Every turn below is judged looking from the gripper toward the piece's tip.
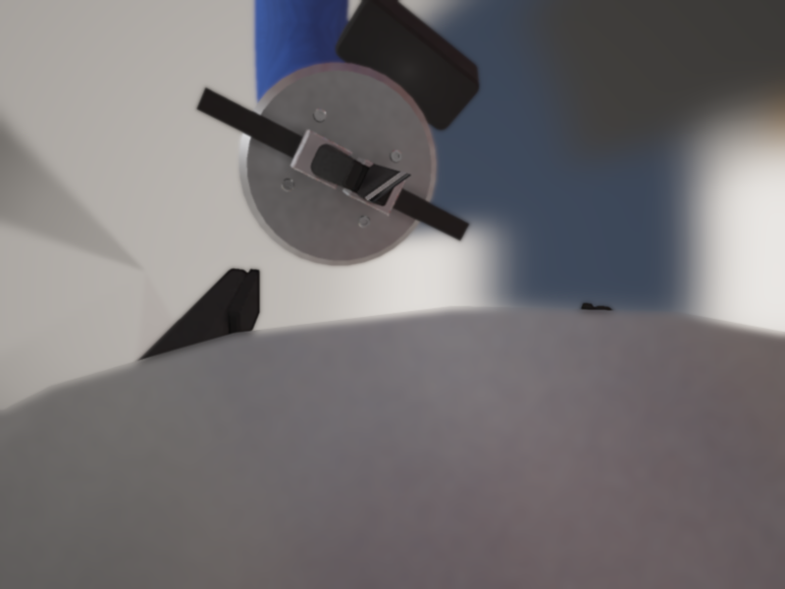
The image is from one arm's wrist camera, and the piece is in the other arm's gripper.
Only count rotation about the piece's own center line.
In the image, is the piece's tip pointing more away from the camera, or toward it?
toward

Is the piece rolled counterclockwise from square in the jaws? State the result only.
yes
